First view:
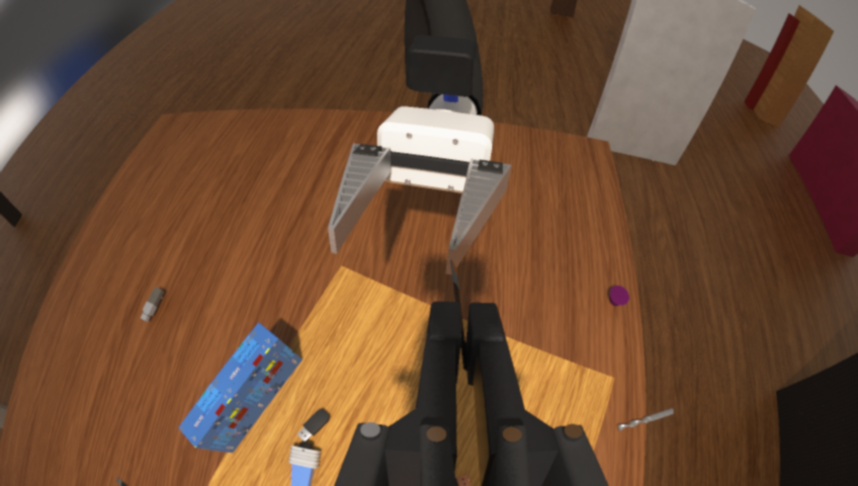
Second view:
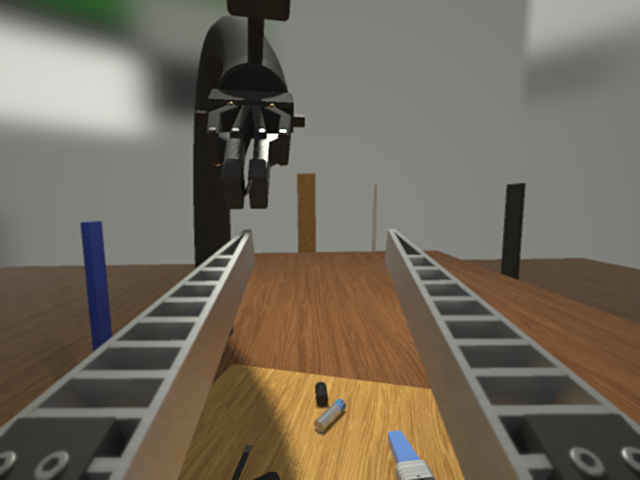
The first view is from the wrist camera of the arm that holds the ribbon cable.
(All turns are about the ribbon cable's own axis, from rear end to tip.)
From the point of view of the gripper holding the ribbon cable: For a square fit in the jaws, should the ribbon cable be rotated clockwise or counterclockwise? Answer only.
Clockwise
